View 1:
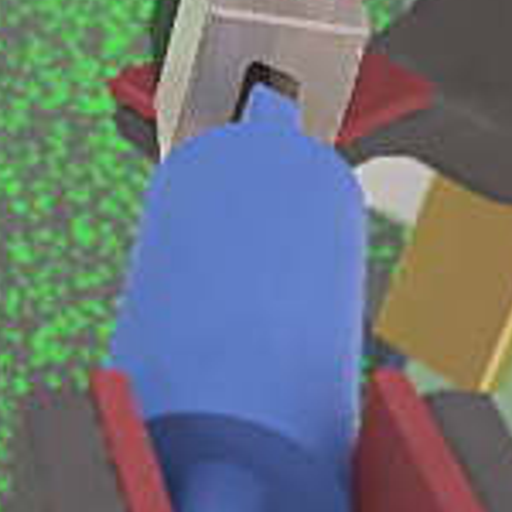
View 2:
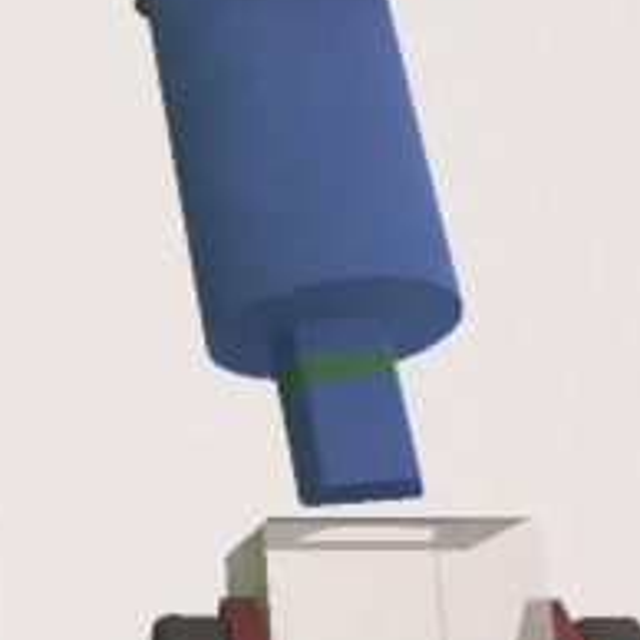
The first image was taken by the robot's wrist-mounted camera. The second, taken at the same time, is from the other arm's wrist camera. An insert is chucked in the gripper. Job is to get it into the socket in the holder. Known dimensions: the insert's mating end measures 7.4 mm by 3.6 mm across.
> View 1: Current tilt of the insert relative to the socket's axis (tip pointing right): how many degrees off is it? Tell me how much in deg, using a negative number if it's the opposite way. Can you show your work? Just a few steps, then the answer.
Tip at [265, 127]
30 mm back along its center line: [223, 419]
If it were straight, that would be at [319, 413]
The difference has a component of 95.7 px left
At about 18.22 px/mm, that's 95.7 / 18.22 = 5.3 mm
Its tail end leans asin(5.3 / 30) = 10° that way, so its tip points right
Answer: +10
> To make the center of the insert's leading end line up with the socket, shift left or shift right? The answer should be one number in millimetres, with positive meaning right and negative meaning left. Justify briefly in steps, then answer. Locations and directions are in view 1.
Tip at [265, 127], socket at [263, 108]
Gap along the axis ≈ 2.4 mm
Pushed straight in, it lands at [261, 109]
Its miss has a component of 2.0 px left
Scale that way ≈ 14.59 px/mm
Offset = 2.0 / 14.59 = 0.1 mm
Answer: +0.1
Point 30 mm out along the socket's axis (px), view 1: [316, 384]
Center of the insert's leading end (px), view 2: [367, 492]
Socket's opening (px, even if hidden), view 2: [373, 534]
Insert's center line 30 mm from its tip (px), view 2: [277, 65]
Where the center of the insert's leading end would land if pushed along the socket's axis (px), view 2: [371, 534]
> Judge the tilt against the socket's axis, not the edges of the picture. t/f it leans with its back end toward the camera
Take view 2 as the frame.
false
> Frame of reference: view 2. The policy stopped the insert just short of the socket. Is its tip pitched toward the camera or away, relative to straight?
Its tip is pitched toward the camera.
